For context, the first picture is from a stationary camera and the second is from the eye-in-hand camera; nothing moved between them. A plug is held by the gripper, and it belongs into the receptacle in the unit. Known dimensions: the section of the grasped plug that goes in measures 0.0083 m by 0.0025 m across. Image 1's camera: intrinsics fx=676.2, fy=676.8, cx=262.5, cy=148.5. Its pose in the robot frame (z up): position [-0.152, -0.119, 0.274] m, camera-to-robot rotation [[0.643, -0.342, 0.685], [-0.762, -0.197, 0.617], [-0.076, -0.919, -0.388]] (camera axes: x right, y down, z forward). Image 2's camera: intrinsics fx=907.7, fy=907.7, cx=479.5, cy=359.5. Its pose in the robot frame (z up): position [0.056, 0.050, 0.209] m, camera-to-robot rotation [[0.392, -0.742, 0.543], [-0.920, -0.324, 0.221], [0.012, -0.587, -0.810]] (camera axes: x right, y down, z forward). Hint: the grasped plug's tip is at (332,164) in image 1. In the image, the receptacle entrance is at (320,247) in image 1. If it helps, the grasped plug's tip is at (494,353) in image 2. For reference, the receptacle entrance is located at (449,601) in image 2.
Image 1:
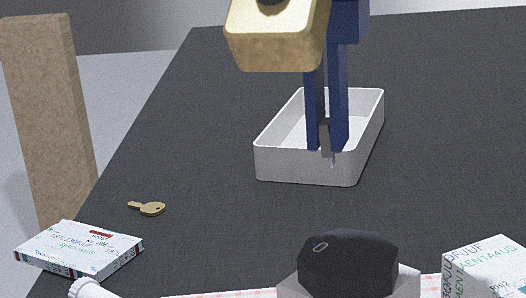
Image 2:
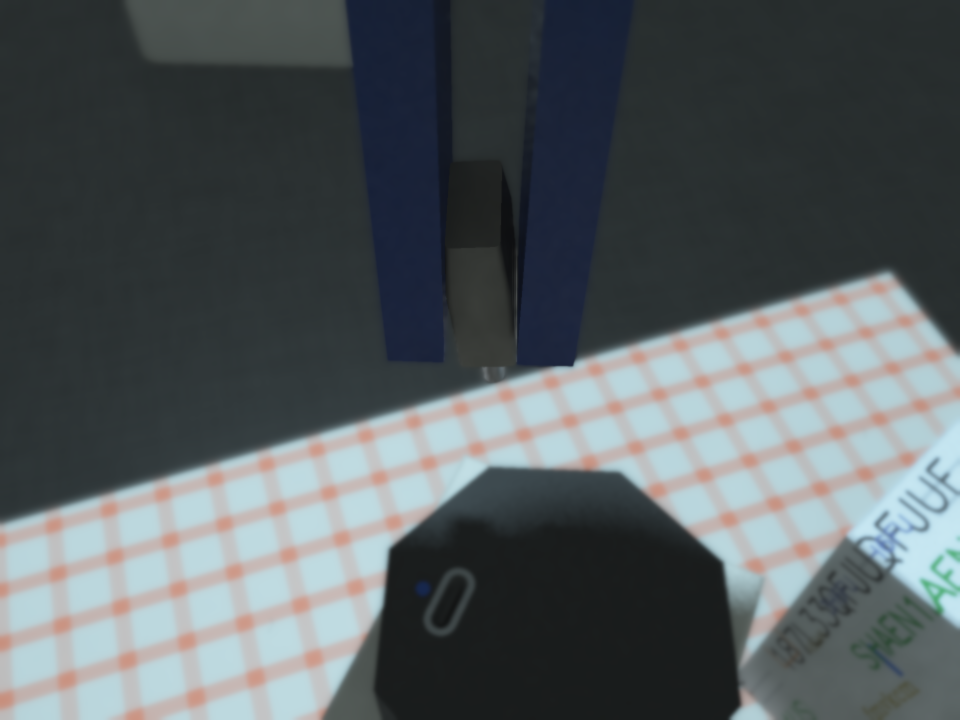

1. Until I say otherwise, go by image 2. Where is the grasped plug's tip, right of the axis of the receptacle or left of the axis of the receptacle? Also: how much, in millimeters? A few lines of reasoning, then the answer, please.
Tip at (494,353), receptacle at (449,601)
Gap along the axis ≈ 43.6 mm
Pushed straight in, it lands at (487,522)
Its miss has a component of 37.7 px right
Scale that way ≈ 6.73 px/mm
Offset = 37.7 / 6.73 = 5.6 mm
Answer: 5.6 mm right
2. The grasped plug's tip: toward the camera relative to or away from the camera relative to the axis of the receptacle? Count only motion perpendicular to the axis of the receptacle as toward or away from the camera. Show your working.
Image 2: tip at (494,353), receptacle at (449,601)
Image 1: tip at (332,164), receptacle at (320,247)
Let g be the gap along the axis, d the offset away from image 2's camera, and s the offset to the right in image 2
s ≈ 5.6 mm
In image 2 it looks 27.0 mm out along the axis: 0.36 g + 0.93 d - 0.05 s = 27.0
In image 1 it looks 42.8 mm out along the axis: 0.85 g + 0.5 d - 0.13 s = 42.8
Solving: g = 44.0 mm, d = 12.3 mm
Answer: Away
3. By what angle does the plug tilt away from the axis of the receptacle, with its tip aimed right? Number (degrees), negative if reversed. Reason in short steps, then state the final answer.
Tip at (494,353)
20 mm back along its center line: (479,239)
If it were straight, that would be at (500,230)
The difference has a component of 20.9 px left
At about 10.45 px/mm, that's 20.9 / 10.45 = 2.0 mm
Its rear end leans asin(2.0 / 20) = 6° that way, so its tip points right
Answer: 6
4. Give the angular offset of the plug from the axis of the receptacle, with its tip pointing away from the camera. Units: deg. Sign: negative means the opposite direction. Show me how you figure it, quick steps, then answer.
Tip at (494,353)
20 mm back along its center line: (479,239)
If it were straight, that would be at (500,230)
The difference has a component of 8.2 px toward the camera
At about 7.62 px/mm, that's 8.2 / 7.62 = 1.1 mm
Its rear end leans asin(1.1 / 20) = 3° that way, so its tip points away from the camera
Answer: 3
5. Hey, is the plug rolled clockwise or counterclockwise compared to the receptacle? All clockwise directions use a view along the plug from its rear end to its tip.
Counterclockwise
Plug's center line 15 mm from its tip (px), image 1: (328,139)
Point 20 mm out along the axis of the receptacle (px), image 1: (318,214)
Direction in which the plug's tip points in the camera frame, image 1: [0.19, 0.90, 0.40]
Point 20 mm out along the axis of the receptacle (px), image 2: (447,542)
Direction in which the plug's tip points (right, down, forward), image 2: [0.09, 0.54, 0.84]
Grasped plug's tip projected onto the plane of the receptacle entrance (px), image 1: (335,236)
